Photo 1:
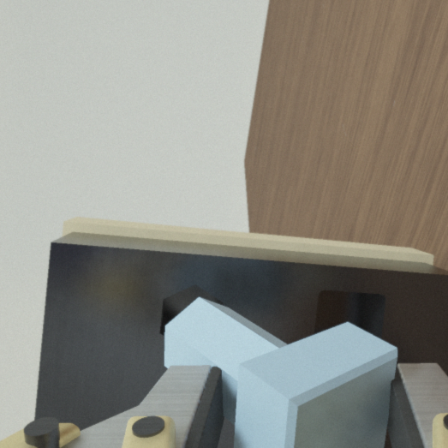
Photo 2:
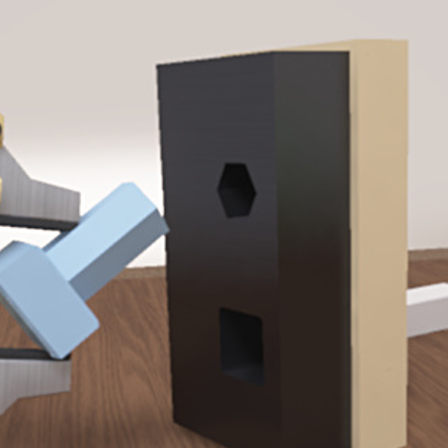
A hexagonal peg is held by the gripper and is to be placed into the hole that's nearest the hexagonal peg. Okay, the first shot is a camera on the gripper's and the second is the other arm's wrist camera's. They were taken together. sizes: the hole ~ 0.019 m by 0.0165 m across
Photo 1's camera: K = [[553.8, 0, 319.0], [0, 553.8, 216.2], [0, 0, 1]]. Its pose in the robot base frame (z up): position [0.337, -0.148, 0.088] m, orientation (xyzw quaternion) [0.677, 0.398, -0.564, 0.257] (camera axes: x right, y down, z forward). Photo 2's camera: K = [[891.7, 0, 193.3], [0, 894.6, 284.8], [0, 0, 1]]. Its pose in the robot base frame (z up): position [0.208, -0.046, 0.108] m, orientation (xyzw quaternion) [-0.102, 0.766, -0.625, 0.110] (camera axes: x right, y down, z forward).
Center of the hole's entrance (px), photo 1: [191, 318]
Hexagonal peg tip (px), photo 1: [197, 335]
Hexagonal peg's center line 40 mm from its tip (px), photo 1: [326, 429]
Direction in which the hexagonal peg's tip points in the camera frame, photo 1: [-0.70, -0.26, 0.67]
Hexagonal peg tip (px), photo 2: [145, 206]
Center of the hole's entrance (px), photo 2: [236, 191]
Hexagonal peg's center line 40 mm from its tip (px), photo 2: [27, 303]
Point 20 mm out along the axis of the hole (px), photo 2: [178, 197]
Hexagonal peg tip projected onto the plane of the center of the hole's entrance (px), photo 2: [246, 194]
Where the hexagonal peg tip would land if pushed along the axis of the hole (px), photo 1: [196, 301]
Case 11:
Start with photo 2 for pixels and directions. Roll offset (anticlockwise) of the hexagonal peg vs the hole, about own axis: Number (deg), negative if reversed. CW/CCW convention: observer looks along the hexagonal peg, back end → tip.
8
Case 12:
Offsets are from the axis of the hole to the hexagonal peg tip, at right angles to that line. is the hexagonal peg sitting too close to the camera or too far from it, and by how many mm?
too close to the camera, 4.5 mm
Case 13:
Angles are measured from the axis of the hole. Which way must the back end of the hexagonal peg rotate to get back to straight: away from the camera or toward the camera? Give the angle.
Toward the camera, 14°
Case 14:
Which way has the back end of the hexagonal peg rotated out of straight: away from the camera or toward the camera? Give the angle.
Away from the camera, 14°
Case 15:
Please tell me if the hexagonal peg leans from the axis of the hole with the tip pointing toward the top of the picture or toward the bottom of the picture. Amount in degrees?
Up, 32°
